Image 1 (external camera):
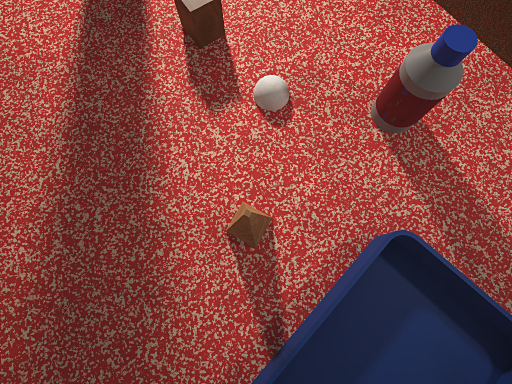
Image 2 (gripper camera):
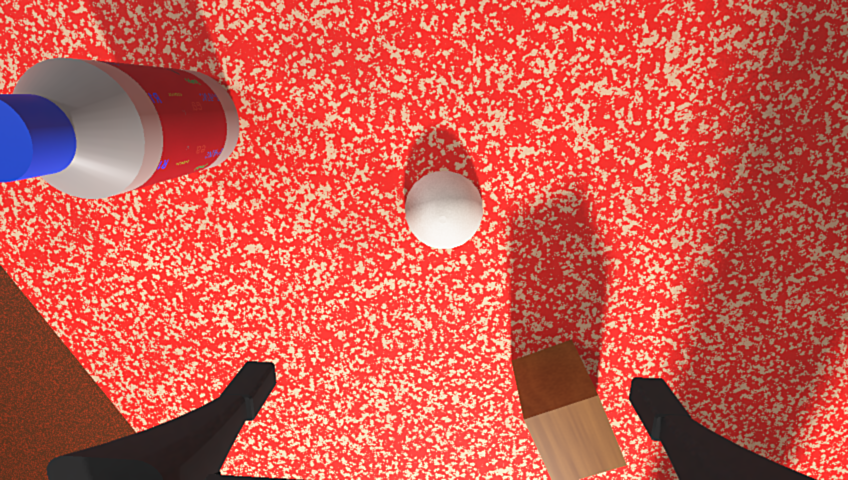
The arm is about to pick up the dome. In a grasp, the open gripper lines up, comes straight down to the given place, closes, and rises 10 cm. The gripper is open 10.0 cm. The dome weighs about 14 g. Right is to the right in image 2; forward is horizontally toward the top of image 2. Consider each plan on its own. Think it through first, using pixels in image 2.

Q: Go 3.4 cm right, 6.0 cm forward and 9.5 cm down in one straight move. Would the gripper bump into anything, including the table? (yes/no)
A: Path of the gripper's tip: (448, 380) to (531, 136)
Height above the table: 14.7 cm to 5.2 cm
Nothing is in the way.
Answer: no

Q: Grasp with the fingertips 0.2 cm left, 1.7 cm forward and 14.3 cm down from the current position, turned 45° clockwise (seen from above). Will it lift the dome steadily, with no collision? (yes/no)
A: Open fingertips: (386, 143) and (509, 266)
Their height above the table: 0.4 cm
Way in: clear.
The fingers overlap it by 1.9 cm from their tips.
Width at the pads: 4.3 cm
Once gripped, the pads press on it about 15° from head-on.
Weight: about 14 g
Center of mass: (443, 213), 0.4 cm horizontally from the middle of where it's gripped
The pads can hold that.
Answer: yes
